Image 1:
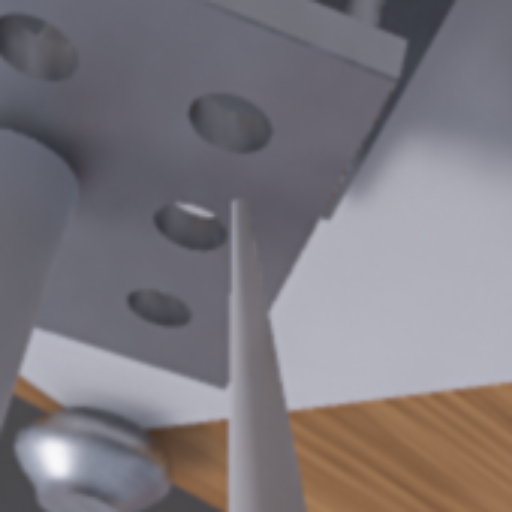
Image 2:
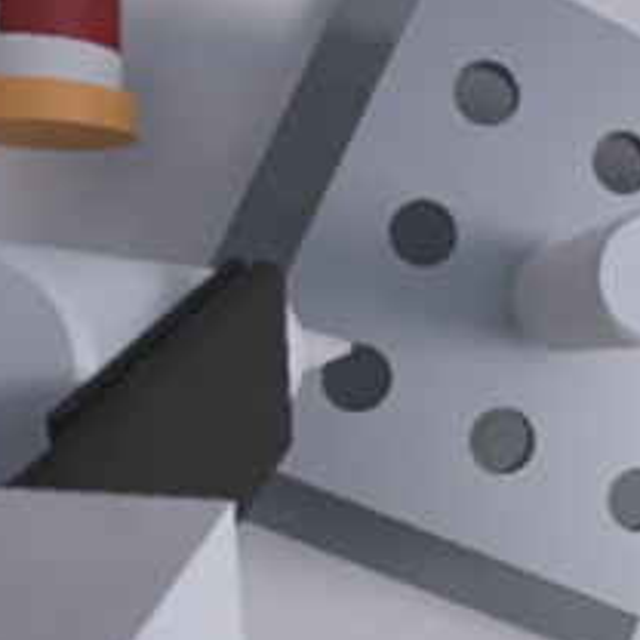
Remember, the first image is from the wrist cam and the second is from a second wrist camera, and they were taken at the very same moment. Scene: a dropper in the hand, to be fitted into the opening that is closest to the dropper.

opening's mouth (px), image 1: [230, 123]
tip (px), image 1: [240, 203]
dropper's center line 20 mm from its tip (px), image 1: [251, 329]
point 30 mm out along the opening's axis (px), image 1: [175, 318]
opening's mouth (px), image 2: [356, 378]
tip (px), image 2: [344, 346]
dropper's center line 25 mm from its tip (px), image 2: [299, 349]
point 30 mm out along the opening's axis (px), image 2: [372, 379]
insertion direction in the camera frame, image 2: [-0.30, 0.03, 0.96]
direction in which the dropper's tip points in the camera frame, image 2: [0.00, -0.01, 1.00]
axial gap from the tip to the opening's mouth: 8.8 mm
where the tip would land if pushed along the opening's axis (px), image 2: [341, 347]
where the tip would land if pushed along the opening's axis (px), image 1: [254, 150]

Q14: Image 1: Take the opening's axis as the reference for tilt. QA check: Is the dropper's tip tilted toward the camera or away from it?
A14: The tip is tilted 7.9° away from the camera.

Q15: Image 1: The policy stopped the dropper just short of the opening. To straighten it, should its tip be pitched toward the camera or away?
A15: Its tip should be pitched toward the camera.

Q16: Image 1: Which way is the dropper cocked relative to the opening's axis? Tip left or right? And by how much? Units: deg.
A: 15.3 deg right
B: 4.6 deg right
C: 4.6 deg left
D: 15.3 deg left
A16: D

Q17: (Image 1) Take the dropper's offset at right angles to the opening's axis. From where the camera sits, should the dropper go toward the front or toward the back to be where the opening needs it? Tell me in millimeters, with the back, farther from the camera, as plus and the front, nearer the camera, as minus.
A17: -3.7 mm

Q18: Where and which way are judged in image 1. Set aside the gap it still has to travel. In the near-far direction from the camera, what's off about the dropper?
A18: It's too far from the camera.

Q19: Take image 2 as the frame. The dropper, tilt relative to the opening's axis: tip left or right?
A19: right

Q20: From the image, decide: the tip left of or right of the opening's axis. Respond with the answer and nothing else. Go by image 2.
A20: left

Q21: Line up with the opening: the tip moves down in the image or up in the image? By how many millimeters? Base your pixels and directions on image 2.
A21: 4.8 mm down

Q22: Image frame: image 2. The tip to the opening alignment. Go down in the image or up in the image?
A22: down
